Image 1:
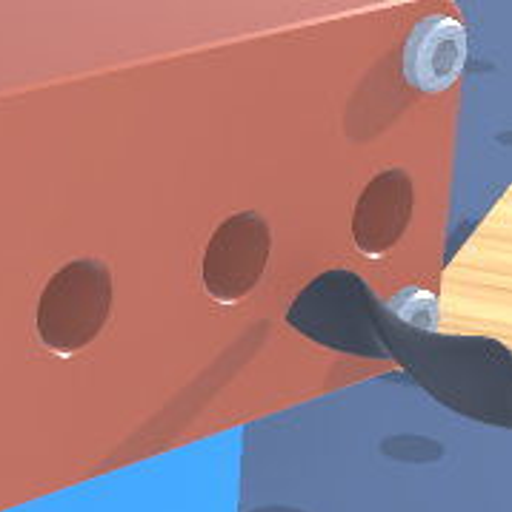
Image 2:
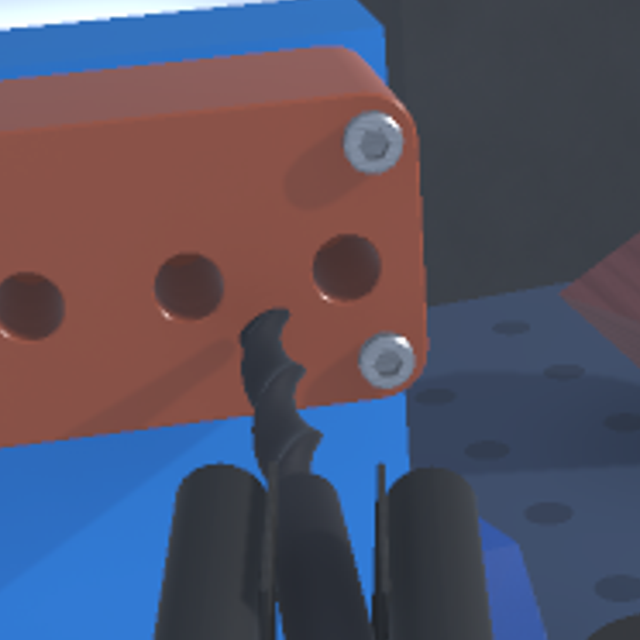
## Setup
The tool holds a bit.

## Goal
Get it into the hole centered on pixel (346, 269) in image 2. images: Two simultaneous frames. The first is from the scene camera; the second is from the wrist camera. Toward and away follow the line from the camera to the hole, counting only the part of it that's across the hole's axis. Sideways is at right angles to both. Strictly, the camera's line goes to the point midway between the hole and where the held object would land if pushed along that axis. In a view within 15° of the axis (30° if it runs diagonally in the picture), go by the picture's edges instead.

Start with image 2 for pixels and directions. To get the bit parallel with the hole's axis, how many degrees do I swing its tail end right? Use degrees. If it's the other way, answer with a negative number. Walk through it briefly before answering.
Leading end at (264, 326)
50 mm back along its center line: (303, 513)
If it were straight, that would be at (325, 509)
The difference has a component of 22.5 px left
At about 10.75 px/mm, that's 22.5 / 10.75 = 2.1 mm
Its tail end leans asin(2.1 / 50) = 2° that way, so its leading end points right
Answer: 2

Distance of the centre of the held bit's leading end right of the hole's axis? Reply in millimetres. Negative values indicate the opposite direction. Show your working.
Leading end at (264, 326), hole at (346, 269)
Gap along the axis ≈ 1.7 mm
Pushed straight in, it lands at (262, 321)
Its miss has a component of 97.6 px left
Scale that way ≈ 8.32 px/mm
Offset = 97.6 / 8.32 = 11.7 mm
Answer: -11.7

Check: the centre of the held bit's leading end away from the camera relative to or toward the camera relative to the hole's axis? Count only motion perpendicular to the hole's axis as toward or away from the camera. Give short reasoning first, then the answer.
Image 2: leading end at (264, 326), hole at (346, 269)
Image 1: leading end at (313, 296), hole at (384, 213)
Let g be the gap along the axis, d the offset away from image 2's camera, and s the offset to the right in image 2
s ≈ -11.7 mm
In image 2 it looks 1.4 mm out along the axis: 0.34 g + 0.94 d + 0.08 s = 1.4
In image 1 it looks -3.2 mm out along the axis: 0.78 g + 0.43 d + 0.45 s = -3.2
Solving: g = 1.6 mm, d = 1.9 mm
Answer: Away

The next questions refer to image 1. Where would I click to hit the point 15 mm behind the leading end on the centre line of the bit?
(427, 352)

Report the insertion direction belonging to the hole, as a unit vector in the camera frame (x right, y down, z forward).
[-0.69, -0.41, 0.60]

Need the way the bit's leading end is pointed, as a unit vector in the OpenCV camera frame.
[-0.66, -0.42, 0.62]

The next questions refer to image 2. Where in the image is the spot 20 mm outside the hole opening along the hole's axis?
(375, 326)

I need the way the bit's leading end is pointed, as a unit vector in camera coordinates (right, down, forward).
[-0.12, -0.50, 0.86]

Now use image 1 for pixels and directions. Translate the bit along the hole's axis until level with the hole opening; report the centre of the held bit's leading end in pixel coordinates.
(300, 290)
